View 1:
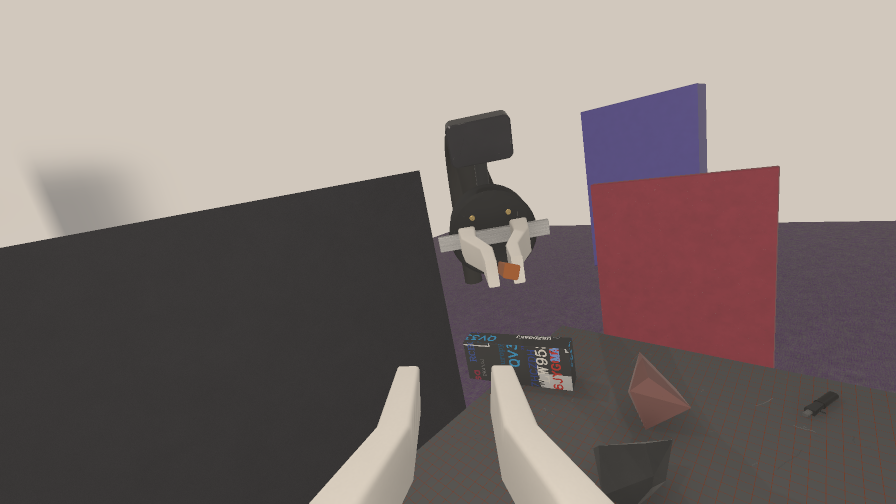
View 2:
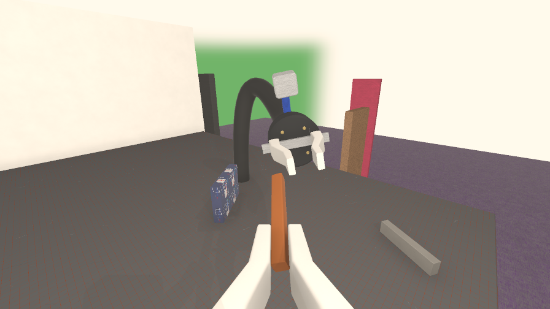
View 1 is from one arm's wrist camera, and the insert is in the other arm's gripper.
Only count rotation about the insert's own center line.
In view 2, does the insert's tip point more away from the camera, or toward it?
Away
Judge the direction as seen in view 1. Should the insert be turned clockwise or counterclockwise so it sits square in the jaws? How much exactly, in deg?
19° counterclockwise
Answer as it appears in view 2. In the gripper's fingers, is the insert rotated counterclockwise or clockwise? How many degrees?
19° counterclockwise
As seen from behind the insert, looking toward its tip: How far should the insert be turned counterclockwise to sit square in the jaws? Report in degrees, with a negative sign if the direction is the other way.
-19
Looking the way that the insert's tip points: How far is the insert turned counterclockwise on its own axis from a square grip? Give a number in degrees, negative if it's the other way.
19
